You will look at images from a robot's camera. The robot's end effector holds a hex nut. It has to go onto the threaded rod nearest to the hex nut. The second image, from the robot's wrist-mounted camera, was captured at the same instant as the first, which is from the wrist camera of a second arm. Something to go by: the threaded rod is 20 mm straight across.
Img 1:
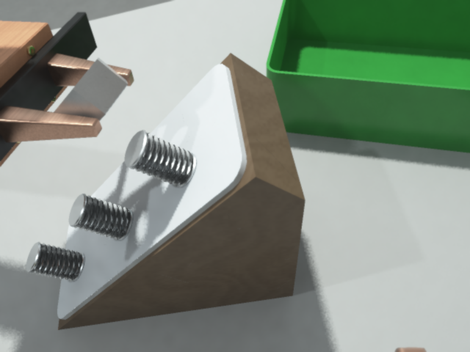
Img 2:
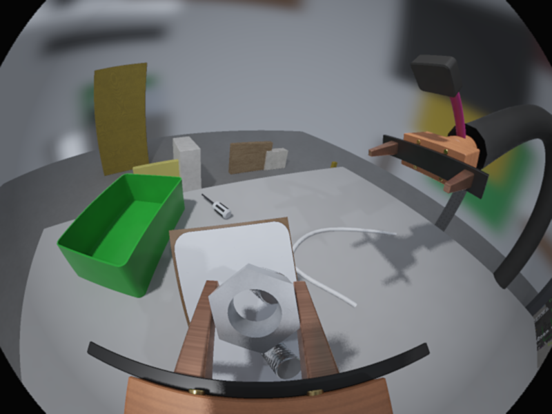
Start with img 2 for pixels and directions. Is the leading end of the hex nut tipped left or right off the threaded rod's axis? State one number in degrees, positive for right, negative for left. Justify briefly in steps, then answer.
Leading end at (255, 301)
10 mm back along its center line: (255, 308)
If it were straight, that would be at (262, 308)
The difference has a component of 7.2 px left
At about 2.35 px/mm, that's 7.2 / 2.35 = 3.1 mm
Its rear end leans asin(3.1 / 10) = 18° that way, so its leading end points right
Final answer: 18
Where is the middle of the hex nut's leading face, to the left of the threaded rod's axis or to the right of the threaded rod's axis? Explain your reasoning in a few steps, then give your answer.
Leading end at (255, 301), threaded rod at (275, 289)
Gap along the axis ≈ 16.5 mm
Pushed straight on, it lands at (246, 293)
Its miss has a component of 28.5 px left
Scale that way ≈ 1.74 px/mm
Offset = 28.5 / 1.74 = 16.4 mm
Final answer: left
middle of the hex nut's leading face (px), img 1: (106, 108)
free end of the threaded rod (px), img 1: (134, 148)
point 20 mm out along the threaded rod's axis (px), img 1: (95, 131)
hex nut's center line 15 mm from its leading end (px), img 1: (79, 87)
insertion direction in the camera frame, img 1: [0.74, 0.34, 0.58]
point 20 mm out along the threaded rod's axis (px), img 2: (291, 297)
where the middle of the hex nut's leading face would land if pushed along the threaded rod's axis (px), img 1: (136, 122)
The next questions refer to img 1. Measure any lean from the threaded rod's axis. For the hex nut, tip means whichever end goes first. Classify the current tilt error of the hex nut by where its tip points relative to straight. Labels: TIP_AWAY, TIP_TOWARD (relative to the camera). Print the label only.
TIP_TOWARD
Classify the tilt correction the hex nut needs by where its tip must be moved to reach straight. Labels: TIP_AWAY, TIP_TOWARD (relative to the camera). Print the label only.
TIP_AWAY
